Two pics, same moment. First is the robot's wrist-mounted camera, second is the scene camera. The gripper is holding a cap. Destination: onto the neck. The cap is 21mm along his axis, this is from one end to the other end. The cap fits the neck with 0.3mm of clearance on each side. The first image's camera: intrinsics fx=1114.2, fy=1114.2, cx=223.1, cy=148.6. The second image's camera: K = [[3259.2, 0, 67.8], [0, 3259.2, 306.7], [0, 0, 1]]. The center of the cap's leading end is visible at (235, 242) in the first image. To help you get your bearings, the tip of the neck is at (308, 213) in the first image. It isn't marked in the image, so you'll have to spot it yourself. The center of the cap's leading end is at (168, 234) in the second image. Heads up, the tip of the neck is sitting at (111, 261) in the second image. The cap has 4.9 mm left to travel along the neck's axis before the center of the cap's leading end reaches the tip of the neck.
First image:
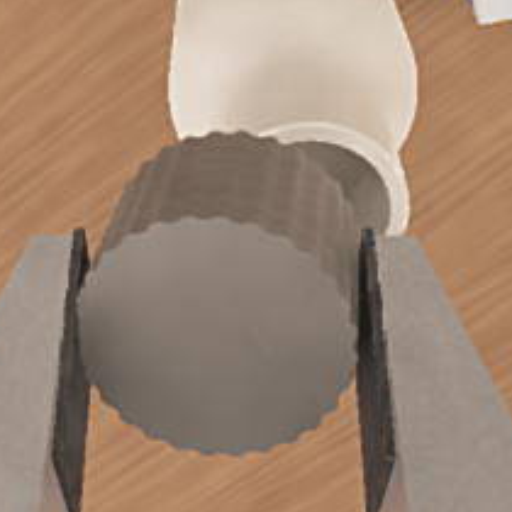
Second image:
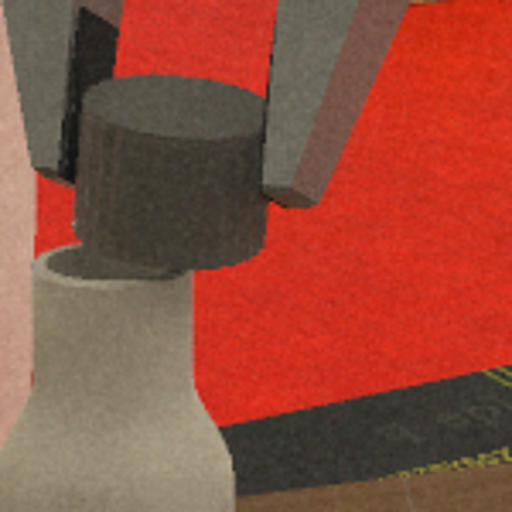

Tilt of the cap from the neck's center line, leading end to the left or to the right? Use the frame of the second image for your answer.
Left
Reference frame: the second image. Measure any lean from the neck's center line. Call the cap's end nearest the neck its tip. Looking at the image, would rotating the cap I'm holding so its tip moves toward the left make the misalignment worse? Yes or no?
Yes
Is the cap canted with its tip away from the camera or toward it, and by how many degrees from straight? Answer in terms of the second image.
Tip away from the camera, 6°
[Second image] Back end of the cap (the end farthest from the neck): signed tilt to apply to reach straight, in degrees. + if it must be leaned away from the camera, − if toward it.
6°
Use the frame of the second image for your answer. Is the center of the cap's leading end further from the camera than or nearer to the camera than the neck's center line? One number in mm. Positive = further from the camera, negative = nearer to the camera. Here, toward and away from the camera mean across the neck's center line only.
-2
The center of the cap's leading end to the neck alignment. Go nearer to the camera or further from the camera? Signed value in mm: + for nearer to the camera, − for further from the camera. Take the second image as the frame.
-2
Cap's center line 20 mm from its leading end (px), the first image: (214, 337)
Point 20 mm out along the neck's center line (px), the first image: (320, 310)
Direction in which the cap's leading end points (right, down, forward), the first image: [0.12, -0.42, 0.90]
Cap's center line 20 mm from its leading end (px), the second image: (179, 112)
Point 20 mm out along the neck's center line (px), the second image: (109, 137)
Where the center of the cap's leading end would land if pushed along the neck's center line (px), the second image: (168, 265)
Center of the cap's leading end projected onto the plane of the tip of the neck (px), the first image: (235, 220)
